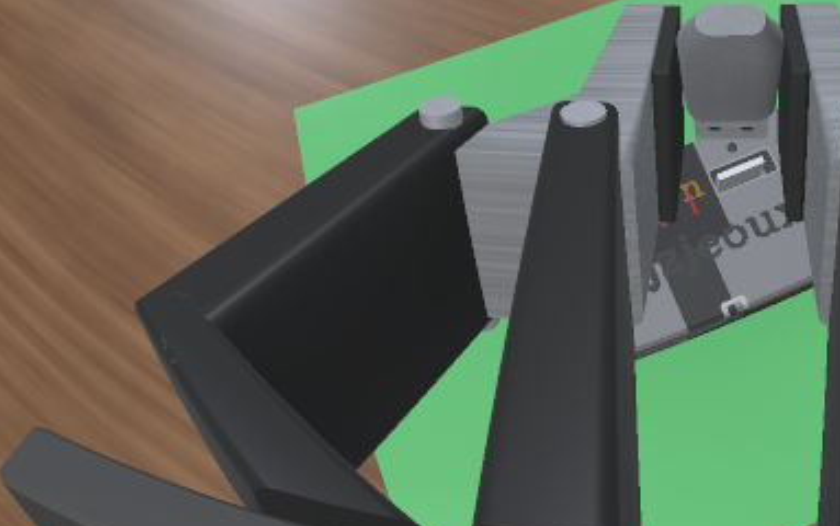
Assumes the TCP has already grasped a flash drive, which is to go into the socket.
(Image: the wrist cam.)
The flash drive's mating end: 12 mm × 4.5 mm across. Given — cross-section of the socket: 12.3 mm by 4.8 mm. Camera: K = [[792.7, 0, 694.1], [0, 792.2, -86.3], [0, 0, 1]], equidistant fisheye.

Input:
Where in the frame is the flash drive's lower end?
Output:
[731, 127]

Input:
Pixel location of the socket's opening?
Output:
[743, 170]

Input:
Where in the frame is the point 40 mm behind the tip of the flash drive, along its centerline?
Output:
[730, 21]

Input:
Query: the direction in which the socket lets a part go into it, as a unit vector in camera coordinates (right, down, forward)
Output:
[0.00, 0.59, 0.81]

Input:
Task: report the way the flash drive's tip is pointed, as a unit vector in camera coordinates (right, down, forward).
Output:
[0.04, 0.57, 0.82]

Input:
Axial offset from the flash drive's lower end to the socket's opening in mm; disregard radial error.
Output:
19.3 mm

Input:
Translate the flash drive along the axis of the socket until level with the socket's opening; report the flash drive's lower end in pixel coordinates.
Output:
[727, 161]

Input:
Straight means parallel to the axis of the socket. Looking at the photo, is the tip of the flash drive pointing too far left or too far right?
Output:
It's pointing too far right.

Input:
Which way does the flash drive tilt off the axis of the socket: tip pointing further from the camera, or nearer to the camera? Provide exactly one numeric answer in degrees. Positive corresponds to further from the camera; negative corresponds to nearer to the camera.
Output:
+1

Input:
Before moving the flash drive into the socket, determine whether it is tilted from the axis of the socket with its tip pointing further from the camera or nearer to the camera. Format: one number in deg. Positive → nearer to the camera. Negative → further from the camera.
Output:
-1

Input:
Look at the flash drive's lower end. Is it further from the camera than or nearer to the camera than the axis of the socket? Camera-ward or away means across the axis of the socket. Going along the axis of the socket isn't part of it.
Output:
further

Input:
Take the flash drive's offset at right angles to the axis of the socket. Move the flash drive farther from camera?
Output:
No

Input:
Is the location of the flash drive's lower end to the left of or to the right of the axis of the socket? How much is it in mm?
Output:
left, 3.3 mm

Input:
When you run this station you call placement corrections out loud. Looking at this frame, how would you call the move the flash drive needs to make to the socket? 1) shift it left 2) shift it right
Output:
2

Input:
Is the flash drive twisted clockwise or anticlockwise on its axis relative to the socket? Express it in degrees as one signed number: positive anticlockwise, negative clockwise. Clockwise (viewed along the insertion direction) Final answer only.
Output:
-24

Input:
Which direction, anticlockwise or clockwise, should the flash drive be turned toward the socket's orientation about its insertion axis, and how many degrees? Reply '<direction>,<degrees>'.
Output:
anticlockwise,24
